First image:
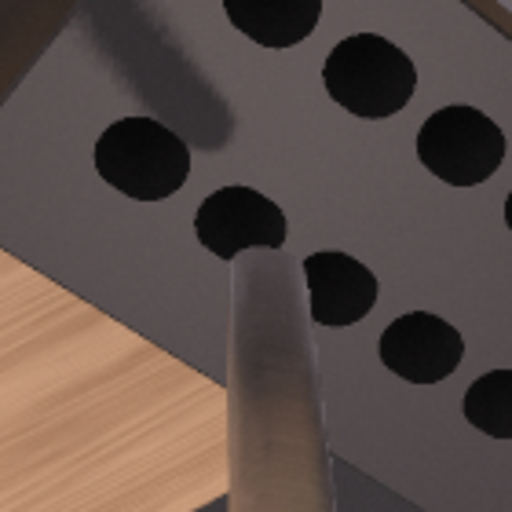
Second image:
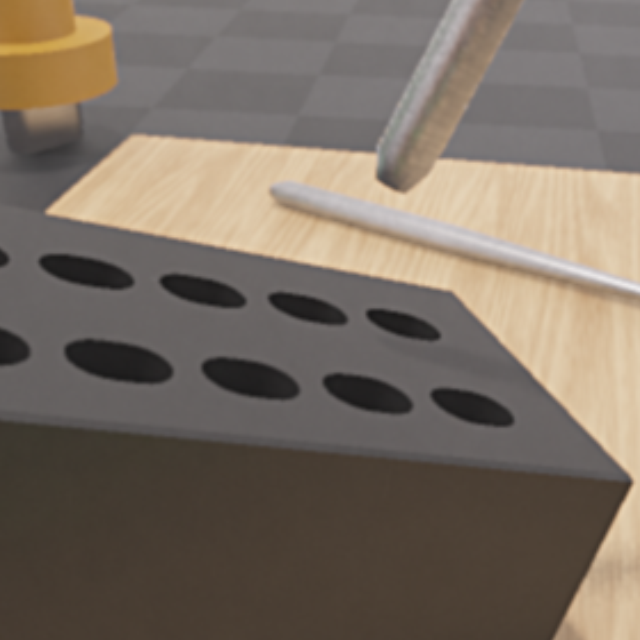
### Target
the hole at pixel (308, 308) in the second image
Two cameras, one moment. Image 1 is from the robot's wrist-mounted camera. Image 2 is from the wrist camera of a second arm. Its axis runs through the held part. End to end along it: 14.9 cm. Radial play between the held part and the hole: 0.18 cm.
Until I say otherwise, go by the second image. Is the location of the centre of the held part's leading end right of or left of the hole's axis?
right
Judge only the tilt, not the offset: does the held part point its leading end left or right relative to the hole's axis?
left
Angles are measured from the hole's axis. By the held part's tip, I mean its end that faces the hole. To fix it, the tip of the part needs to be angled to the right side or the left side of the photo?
It needs to be angled to the right side.
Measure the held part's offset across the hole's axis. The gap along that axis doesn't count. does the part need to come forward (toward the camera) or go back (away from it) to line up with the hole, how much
back, 1.9 mm
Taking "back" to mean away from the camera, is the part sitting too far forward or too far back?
too far forward
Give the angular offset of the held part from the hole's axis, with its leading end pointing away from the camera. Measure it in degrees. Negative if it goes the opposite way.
-5
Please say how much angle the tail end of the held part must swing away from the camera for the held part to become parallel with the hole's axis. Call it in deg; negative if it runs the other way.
-5
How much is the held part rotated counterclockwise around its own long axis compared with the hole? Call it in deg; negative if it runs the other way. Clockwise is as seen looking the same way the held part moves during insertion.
28
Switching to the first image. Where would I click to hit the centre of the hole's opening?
(241, 226)
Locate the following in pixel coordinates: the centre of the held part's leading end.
(265, 263)
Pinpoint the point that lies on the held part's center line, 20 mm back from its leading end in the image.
(270, 334)
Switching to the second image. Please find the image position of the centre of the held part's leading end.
(390, 186)
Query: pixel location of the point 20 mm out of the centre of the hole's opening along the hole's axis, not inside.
(349, 179)
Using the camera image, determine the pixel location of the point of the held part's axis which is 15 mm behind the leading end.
(443, 84)
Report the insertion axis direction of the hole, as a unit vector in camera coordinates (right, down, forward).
[-0.32, 0.83, 0.46]
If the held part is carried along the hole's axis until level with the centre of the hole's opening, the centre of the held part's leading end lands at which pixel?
(343, 325)
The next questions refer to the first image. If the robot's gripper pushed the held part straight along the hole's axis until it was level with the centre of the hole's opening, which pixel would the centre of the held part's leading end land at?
(236, 185)
